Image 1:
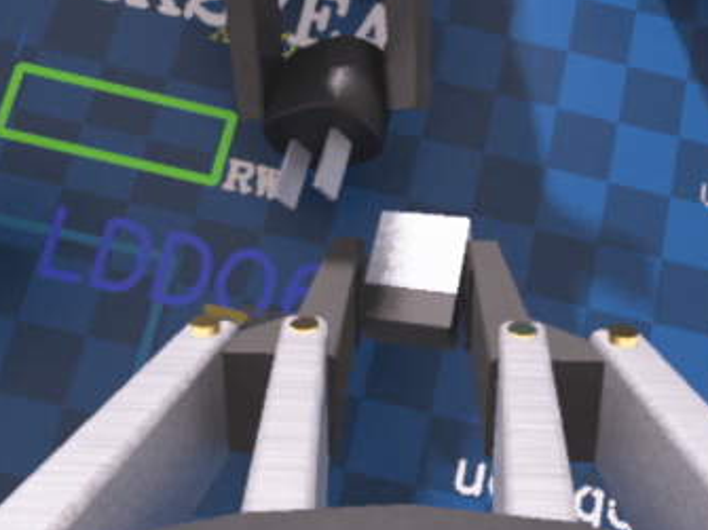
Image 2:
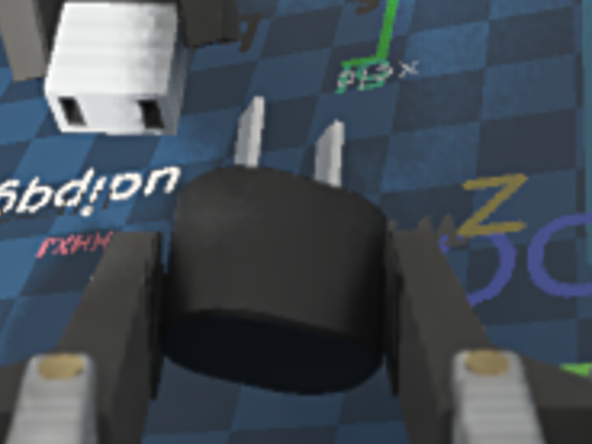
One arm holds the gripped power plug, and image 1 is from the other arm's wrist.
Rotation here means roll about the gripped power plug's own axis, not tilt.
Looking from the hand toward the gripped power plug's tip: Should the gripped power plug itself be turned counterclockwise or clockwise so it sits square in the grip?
Counterclockwise

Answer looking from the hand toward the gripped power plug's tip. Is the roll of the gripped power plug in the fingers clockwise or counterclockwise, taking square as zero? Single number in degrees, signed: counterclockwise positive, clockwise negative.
-22
